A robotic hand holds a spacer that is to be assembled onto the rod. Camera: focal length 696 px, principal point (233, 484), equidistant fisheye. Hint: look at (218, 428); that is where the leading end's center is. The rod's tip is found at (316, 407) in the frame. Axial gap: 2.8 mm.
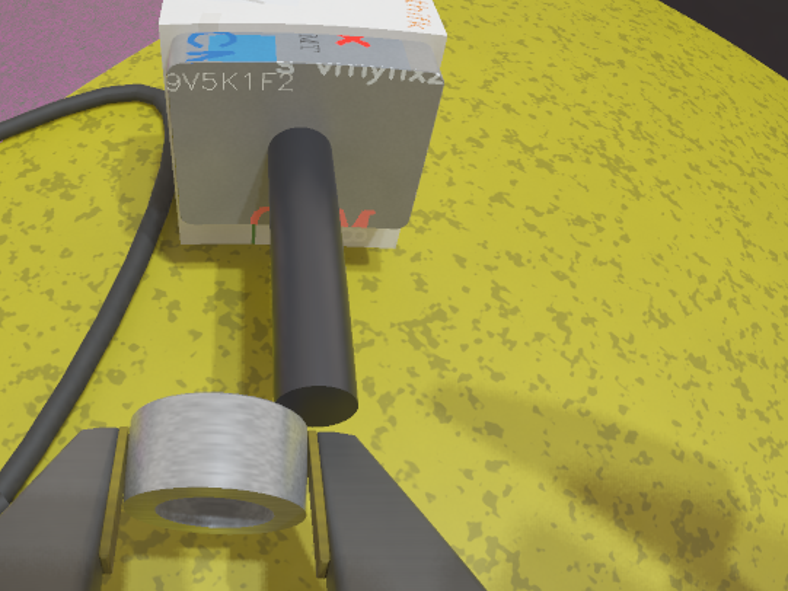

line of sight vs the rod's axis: 61°
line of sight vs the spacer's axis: 68°
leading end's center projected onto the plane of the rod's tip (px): (219, 412)
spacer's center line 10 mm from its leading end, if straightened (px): (217, 485)
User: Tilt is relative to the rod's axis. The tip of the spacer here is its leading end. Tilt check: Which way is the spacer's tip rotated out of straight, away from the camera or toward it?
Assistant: The tip is rotated 6° toward the camera.
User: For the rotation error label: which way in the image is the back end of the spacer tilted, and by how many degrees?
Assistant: Left, 2°
